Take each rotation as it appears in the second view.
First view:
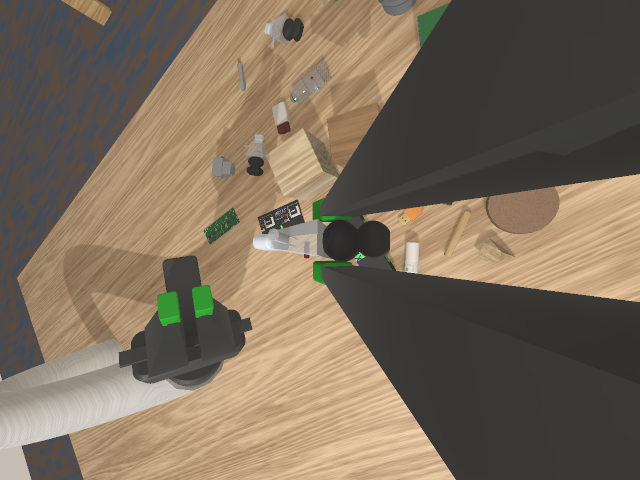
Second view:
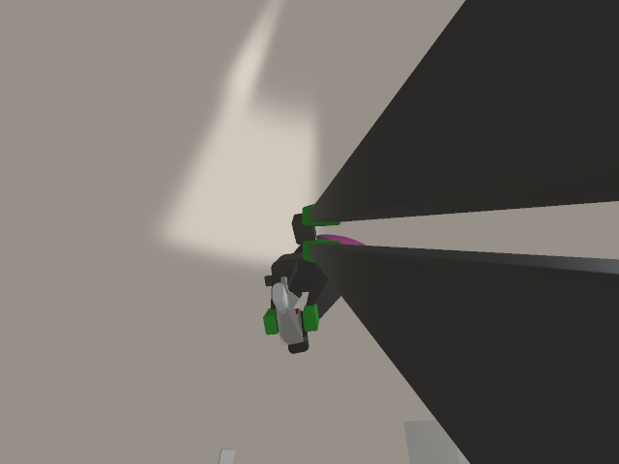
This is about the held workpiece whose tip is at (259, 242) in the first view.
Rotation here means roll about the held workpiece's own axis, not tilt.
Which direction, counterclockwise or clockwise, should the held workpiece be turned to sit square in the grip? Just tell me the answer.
Clockwise

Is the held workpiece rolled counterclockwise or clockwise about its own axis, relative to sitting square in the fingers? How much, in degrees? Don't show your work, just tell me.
Counterclockwise, 7°
